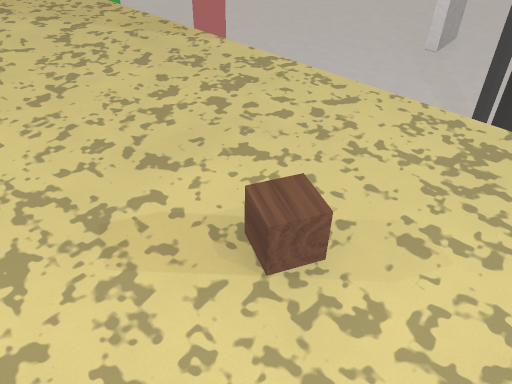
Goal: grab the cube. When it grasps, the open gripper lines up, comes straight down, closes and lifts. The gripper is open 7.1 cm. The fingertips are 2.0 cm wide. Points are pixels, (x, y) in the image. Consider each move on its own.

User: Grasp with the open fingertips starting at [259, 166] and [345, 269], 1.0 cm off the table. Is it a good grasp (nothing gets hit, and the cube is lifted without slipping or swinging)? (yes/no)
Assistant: yes

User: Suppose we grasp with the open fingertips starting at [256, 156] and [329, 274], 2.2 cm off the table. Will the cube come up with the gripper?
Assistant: Yes.

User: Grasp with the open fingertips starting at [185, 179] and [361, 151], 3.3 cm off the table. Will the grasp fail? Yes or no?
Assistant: Yes

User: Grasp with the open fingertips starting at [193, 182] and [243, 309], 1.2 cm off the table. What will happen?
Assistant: The fingers miss it, and close on air.

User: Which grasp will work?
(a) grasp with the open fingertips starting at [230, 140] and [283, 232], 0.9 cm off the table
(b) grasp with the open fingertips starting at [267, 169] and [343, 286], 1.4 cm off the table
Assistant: (b)

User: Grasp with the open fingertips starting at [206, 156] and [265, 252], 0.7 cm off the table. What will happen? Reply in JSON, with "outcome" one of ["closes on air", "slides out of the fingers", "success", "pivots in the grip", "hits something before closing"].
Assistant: {"outcome": "hits something before closing"}

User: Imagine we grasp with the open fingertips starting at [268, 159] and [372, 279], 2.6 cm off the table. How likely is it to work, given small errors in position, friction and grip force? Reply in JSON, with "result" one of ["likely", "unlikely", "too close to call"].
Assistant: {"result": "too close to call"}
